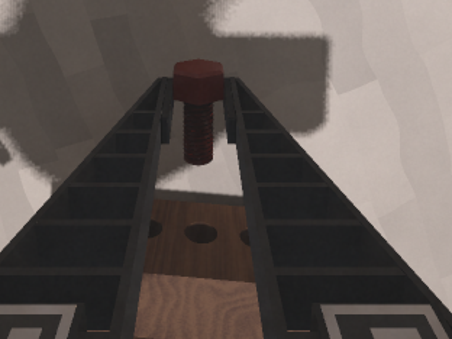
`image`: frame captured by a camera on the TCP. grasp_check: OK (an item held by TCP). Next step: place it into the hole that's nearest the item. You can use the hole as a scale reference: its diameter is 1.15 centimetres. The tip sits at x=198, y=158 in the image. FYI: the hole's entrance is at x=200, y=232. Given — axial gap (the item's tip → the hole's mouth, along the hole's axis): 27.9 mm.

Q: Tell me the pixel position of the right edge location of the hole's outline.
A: x=217, y=234
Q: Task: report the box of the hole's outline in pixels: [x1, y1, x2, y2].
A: [184, 222, 217, 243]
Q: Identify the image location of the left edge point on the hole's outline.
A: x=184, y=230
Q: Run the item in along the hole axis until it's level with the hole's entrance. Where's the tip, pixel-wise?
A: x=192, y=233
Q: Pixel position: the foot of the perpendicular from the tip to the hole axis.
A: x=207, y=158
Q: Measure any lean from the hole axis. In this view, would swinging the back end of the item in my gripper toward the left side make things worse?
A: Yes
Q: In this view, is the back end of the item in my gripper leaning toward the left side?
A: Yes
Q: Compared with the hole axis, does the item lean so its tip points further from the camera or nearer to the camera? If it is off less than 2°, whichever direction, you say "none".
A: none
